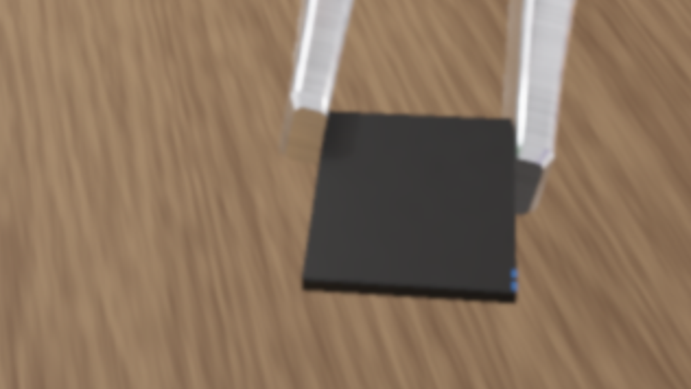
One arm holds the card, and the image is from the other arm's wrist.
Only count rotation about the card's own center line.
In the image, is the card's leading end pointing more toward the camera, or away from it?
Toward
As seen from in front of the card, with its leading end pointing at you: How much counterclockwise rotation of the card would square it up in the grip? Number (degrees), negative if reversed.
-12
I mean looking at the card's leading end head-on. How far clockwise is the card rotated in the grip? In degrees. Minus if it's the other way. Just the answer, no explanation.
-12
